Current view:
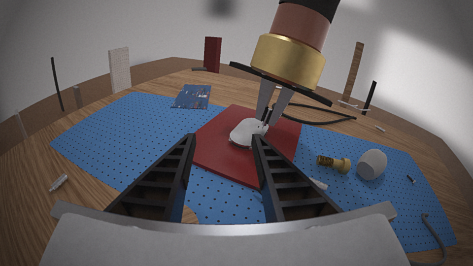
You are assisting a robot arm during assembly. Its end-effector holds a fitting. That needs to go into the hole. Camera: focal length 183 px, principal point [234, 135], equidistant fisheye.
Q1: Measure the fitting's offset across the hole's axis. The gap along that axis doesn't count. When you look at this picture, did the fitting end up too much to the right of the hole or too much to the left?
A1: right
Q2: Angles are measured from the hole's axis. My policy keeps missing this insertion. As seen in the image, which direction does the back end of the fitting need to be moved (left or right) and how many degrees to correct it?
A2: Left, 10 degrees
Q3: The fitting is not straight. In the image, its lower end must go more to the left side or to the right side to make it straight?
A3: right
